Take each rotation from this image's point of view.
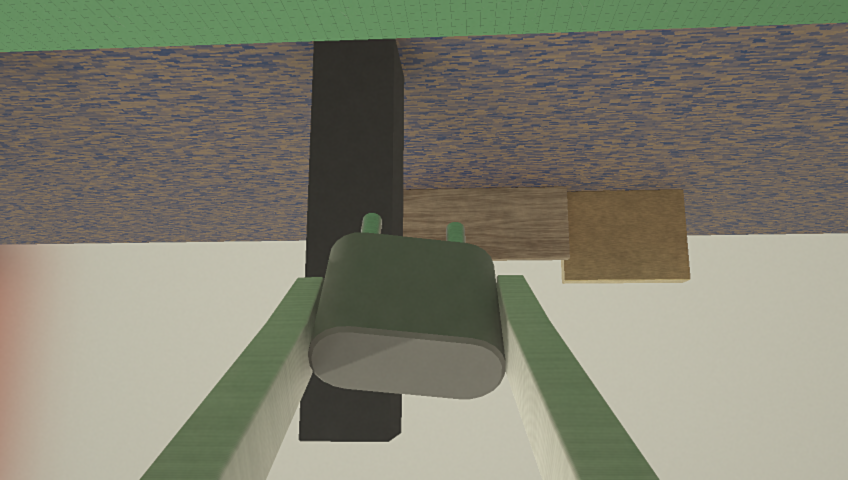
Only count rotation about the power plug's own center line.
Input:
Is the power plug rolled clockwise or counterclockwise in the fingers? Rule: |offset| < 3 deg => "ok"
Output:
clockwise
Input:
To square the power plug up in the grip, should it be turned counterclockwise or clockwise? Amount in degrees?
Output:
counterclockwise, 7.5 deg
